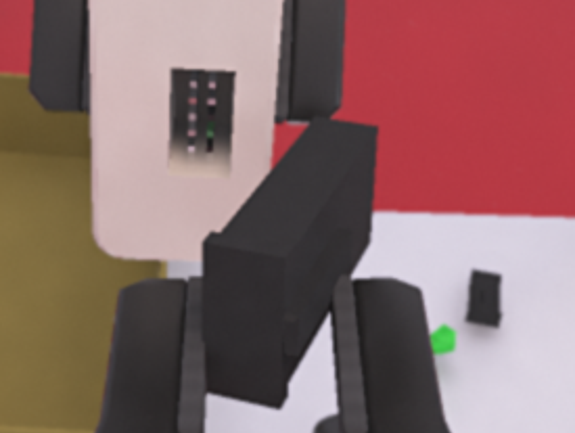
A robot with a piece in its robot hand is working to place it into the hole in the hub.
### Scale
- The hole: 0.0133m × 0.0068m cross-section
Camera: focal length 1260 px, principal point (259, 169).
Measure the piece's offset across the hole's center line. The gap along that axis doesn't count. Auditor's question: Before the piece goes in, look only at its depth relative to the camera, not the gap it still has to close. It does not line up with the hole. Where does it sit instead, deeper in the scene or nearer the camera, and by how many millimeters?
Deeper in the scene, 2 mm
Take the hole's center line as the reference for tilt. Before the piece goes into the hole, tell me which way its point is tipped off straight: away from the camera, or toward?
Away
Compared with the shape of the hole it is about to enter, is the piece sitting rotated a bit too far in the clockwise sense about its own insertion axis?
No
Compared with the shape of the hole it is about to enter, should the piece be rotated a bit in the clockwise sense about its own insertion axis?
Yes
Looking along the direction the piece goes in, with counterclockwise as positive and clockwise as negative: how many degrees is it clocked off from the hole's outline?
3.5°
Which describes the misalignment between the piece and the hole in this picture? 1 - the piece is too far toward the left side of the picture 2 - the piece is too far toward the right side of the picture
2
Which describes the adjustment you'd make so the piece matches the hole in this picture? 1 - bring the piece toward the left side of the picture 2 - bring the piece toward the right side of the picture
1
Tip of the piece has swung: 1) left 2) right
2
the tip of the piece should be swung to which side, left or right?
left
